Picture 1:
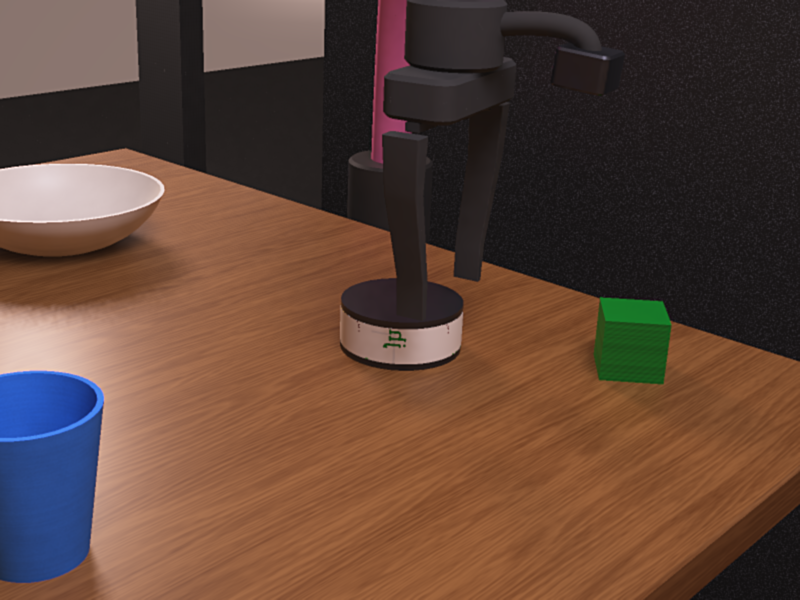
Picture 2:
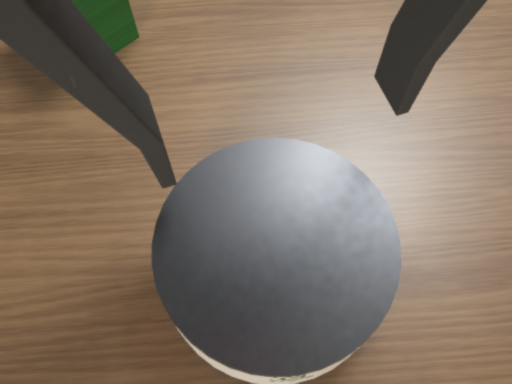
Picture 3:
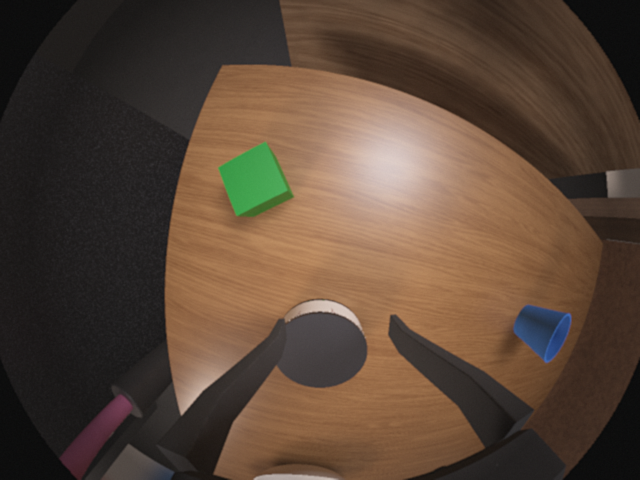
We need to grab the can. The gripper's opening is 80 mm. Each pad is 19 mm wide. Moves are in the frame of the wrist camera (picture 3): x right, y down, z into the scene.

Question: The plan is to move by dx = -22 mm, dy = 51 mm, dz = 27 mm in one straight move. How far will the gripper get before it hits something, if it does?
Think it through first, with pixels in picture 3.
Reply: Path of the gripper's tip: [338, 329] to [311, 364]
Height above the table: 49 mm to 26 mm
After 40 mm, a finger hits the can at [273, 344].
Answer: About 40 mm

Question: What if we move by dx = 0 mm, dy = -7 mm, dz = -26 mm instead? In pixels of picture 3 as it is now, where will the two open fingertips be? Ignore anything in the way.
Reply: [279, 335] and [401, 330]

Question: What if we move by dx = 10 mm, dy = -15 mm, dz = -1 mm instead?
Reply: [298, 311] and [403, 306]

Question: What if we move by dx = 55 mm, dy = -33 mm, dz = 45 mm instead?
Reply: [350, 278] and [426, 273]
